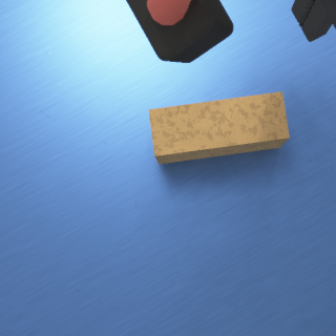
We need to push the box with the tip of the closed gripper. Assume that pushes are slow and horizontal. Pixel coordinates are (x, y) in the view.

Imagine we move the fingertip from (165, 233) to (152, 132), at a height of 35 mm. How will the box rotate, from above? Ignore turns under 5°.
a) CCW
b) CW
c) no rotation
b
